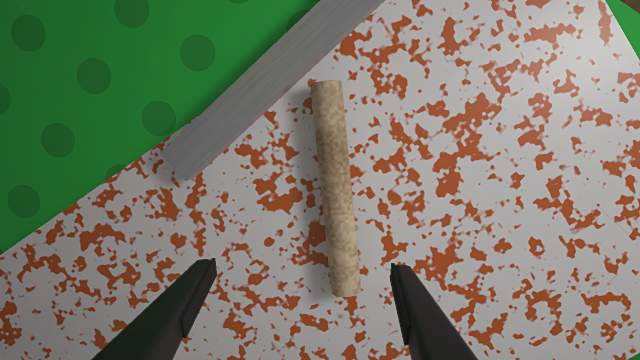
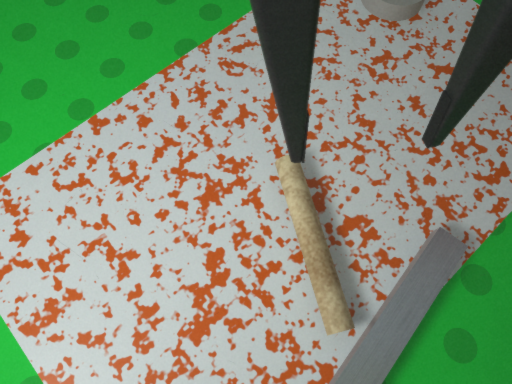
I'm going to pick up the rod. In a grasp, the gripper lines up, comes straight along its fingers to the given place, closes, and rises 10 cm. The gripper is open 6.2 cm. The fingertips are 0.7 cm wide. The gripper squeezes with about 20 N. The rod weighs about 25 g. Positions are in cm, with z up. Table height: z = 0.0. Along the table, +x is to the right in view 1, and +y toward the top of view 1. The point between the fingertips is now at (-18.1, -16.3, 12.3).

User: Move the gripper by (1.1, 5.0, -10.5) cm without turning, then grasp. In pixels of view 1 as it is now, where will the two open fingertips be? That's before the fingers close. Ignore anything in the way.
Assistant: (283, 130) and (384, 131)

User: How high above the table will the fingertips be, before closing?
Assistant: 1.9 cm

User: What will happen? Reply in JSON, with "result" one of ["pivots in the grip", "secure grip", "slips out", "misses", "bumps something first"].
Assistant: {"result": "slips out"}
